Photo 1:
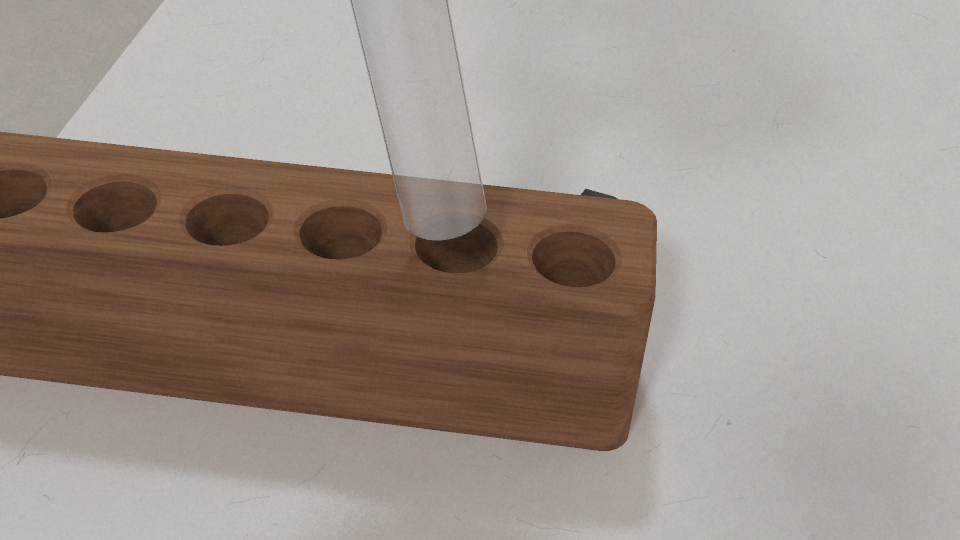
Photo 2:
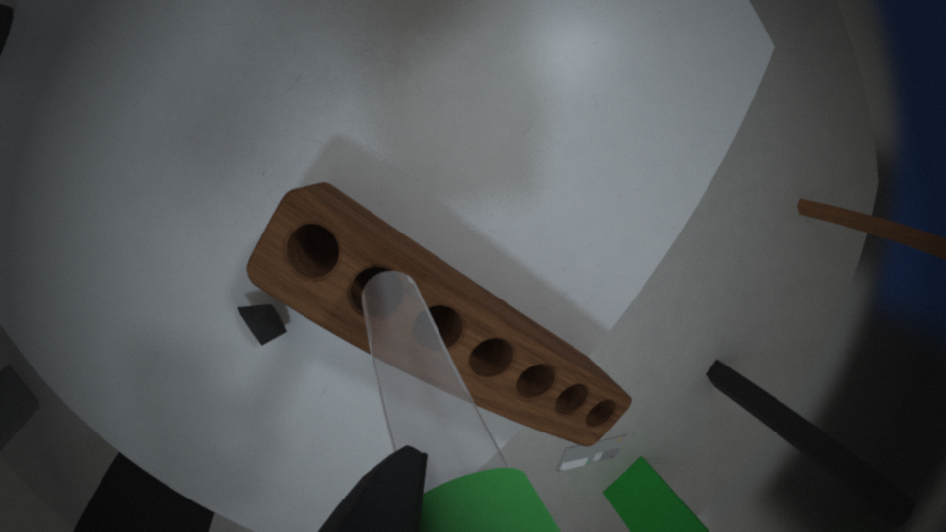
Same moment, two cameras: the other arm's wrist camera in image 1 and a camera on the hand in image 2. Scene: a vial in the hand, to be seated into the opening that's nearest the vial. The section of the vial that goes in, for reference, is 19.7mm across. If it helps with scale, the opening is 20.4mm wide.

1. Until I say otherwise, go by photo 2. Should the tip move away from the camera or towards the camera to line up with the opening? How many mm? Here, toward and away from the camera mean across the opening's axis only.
Away, 3.9 mm
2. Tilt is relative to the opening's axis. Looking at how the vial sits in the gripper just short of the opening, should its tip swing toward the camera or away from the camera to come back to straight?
Its tip should swing 9° away from the camera.
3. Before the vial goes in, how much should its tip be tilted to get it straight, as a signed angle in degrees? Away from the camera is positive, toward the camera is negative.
+9°
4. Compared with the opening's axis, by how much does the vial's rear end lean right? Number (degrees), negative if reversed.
8
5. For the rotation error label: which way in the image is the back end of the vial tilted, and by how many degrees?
Right, 8°
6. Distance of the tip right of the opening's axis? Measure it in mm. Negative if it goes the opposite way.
4.6
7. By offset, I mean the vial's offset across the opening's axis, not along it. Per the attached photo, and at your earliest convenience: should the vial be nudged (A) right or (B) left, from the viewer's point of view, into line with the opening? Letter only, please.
B
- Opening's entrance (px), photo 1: [456, 241]
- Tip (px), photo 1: [446, 217]
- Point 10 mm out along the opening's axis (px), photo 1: [457, 209]
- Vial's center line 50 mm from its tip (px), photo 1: [403, 22]
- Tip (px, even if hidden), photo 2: [389, 295]
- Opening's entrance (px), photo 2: [377, 293]
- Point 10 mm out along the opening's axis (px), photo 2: [376, 303]
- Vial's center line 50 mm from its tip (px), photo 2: [427, 406]
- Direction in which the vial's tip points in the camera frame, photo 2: [-0.36, -0.41, 0.84]
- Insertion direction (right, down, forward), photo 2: [-0.24, -0.27, 0.93]
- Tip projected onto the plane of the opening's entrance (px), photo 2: [389, 284]
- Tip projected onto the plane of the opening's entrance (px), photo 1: [445, 255]
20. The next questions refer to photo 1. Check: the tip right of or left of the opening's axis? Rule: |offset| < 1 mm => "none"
Left
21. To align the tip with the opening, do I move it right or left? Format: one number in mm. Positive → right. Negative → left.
2.6
